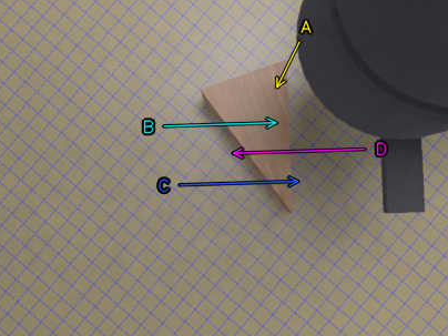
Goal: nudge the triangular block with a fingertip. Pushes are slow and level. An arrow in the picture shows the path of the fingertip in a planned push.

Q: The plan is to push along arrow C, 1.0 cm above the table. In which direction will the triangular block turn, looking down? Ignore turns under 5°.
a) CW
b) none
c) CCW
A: c
